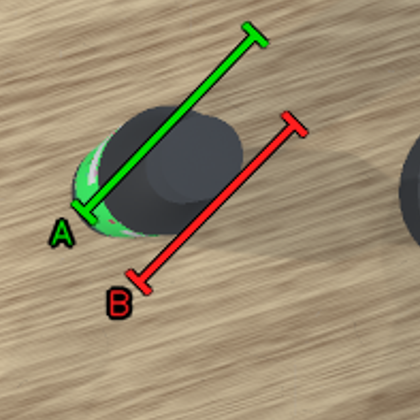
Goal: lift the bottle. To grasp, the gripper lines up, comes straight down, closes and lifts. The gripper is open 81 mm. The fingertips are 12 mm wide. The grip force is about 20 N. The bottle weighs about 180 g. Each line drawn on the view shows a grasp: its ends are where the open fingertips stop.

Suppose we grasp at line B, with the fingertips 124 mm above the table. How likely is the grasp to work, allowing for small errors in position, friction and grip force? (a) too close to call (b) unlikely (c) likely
b
